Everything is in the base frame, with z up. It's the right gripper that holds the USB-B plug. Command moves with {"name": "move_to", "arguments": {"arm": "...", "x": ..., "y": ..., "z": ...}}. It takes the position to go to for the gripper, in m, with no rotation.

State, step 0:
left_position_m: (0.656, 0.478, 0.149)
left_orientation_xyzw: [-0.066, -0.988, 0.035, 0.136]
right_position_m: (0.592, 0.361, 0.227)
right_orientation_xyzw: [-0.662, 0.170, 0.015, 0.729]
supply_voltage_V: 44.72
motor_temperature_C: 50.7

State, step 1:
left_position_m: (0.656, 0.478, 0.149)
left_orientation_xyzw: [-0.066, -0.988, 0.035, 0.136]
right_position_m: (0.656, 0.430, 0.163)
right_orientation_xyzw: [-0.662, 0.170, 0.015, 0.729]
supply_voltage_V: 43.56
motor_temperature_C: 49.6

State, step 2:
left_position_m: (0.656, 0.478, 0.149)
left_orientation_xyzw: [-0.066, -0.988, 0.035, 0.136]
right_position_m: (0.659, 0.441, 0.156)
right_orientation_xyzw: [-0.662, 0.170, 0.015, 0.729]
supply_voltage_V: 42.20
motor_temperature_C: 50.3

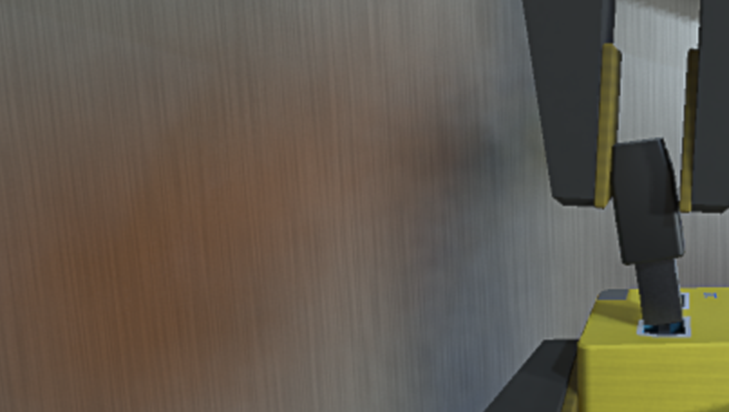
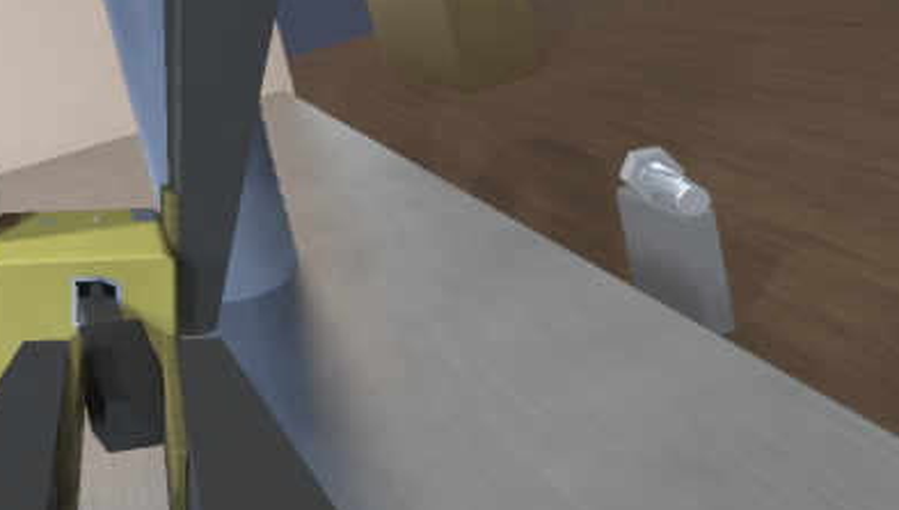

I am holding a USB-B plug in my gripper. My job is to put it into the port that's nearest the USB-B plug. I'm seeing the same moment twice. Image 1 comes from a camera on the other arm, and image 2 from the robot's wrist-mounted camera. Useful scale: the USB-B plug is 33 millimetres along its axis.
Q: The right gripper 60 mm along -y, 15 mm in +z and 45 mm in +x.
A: {"name": "move_to", "arguments": {"arm": "right", "x": 0.704, "y": 0.381, "z": 0.171}}
